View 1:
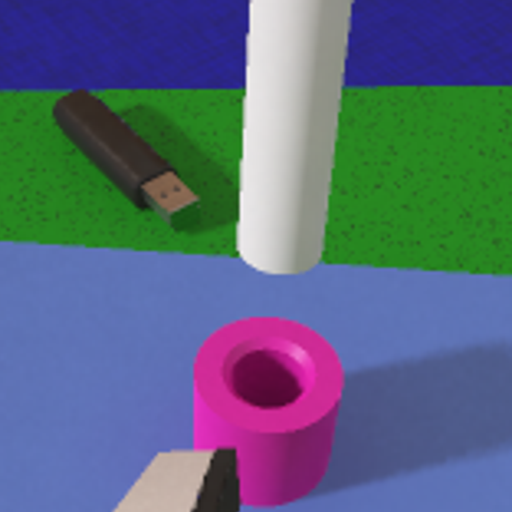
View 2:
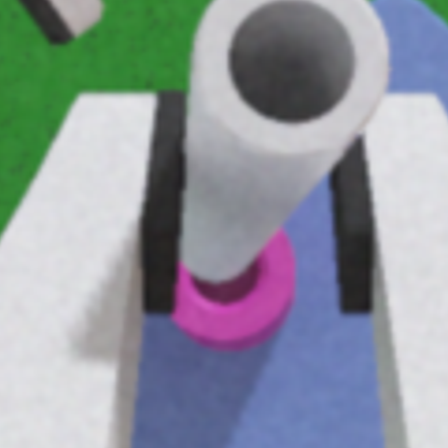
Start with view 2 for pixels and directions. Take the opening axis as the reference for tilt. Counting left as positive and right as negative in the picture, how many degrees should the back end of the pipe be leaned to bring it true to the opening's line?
5°

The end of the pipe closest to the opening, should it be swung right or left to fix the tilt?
It should be swung right.

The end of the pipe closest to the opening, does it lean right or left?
It leans left.

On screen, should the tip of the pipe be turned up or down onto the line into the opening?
down

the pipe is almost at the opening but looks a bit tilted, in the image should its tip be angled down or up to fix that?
its tip should be angled down.
